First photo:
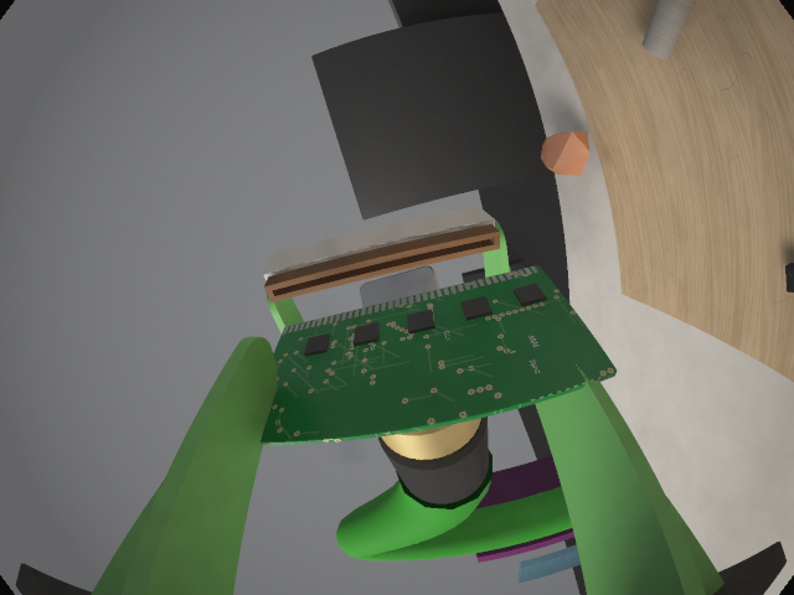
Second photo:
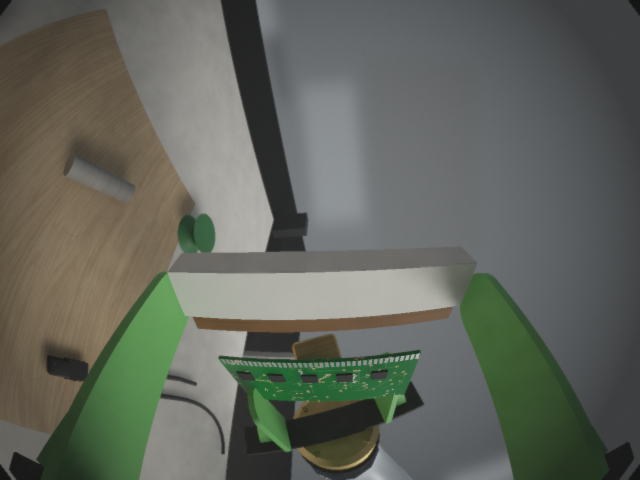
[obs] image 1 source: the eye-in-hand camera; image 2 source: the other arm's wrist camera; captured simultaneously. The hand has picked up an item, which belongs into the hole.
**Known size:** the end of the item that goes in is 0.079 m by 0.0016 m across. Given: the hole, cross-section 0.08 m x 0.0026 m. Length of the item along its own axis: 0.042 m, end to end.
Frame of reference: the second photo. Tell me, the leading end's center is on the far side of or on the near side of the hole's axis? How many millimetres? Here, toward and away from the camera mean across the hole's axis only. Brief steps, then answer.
Leading end at [314, 360], hole at [326, 323]
Gap along the axis ≈ 19.3 mm
Pushed straight in, it lands at [313, 327]
Its miss has a component of 4.2 px to the near side
Scale that way ≈ 2.32 px/mm
Offset = 4.2 / 2.32 = 1.8 mm
Answer: 1.8 mm to the near side

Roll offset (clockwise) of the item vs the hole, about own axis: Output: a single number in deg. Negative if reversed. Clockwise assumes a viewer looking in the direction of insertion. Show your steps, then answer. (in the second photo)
Across its leading end, its midline runs from [221, 356] to [416, 351]
Matched to the hole, that would run from [219, 364] to [413, 343]
So it's rolled about 5° counterclockwise
Answer: -5

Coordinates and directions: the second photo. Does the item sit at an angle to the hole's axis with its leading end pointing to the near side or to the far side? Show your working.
Leading end at [314, 360]
30 mm back along its center line: [322, 391]
If it were straight, that would be at [314, 394]
The difference has a component of 3.3 px to the far side
At about 1.84 px/mm, that's 3.3 / 1.84 = 1.8 mm
Its rear end leans asin(1.8 / 30) = 3° that way, so its leading end points to the near side
Answer: Near side

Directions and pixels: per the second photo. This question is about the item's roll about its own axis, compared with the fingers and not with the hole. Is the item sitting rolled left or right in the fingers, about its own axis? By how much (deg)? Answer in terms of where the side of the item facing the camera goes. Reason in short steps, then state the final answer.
Across its leading end, its midline runs from [221, 356] to [416, 351]
Square in the fingers, that would run from [218, 379] to [406, 330]
So it's rolled about 16° left
Answer: 16° left

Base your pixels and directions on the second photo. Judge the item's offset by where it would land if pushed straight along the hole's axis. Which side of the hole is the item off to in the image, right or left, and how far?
Left, 4.1 mm

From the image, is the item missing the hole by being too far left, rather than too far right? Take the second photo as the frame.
Yes

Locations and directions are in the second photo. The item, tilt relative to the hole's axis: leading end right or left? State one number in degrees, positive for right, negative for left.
-7
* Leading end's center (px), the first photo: [406, 299]
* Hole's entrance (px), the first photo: [383, 265]
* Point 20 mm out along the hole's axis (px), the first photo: [391, 299]
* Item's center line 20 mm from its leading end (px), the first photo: [409, 346]
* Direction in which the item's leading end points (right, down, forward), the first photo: [-0.01, -0.55, 0.84]
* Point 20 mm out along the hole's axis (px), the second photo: [325, 357]
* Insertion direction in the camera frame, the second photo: [0.01, -0.88, -0.47]
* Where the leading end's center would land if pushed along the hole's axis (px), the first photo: [396, 266]

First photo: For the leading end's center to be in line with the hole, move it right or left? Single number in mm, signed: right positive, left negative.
-4.1

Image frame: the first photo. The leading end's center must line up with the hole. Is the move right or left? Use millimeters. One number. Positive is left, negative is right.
4.1

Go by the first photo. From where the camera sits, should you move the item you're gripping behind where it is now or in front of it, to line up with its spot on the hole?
In front

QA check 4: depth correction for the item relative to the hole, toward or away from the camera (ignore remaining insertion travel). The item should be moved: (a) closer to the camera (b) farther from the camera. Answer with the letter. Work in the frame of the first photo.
a
